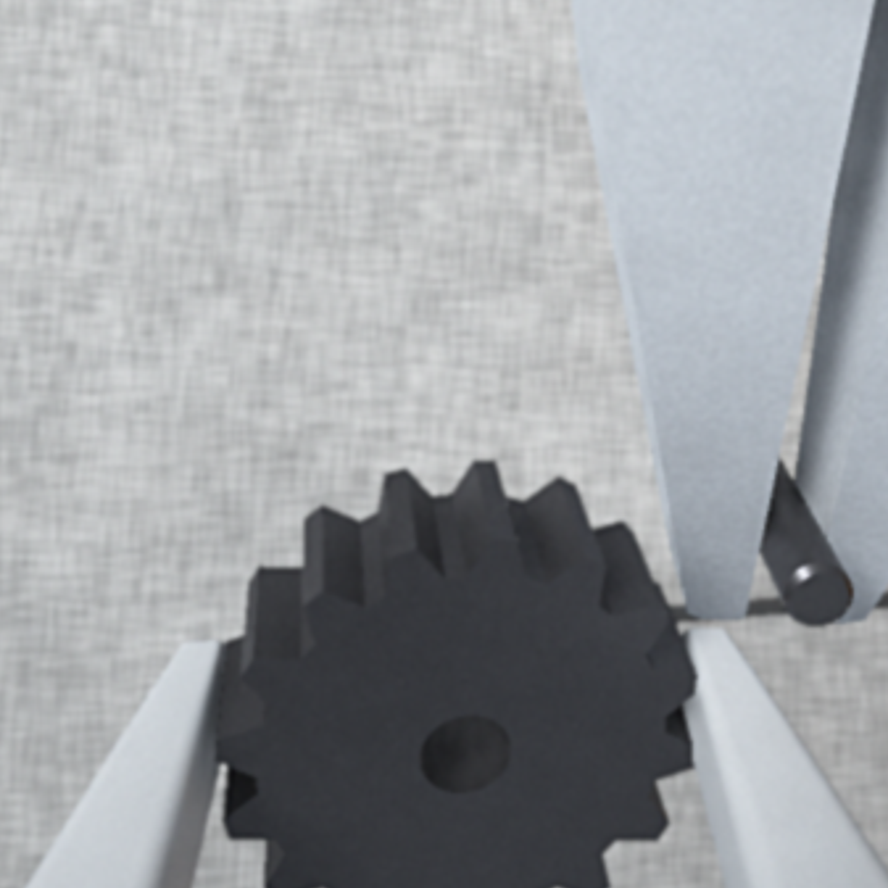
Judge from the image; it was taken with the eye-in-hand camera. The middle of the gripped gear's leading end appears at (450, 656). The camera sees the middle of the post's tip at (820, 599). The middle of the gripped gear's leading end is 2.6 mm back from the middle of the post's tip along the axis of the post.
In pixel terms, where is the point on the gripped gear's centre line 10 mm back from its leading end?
(464, 748)

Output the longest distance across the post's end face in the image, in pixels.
59 px

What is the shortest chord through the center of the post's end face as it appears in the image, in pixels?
52 px

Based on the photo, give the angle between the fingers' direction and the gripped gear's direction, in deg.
6°

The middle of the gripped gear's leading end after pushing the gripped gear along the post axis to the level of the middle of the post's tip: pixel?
(450, 637)

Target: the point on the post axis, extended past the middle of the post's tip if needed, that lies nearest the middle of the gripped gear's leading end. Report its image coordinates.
(830, 618)

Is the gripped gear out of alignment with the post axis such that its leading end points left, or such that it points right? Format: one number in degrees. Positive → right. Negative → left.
-4

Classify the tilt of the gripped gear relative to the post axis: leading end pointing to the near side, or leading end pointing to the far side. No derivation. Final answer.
near side
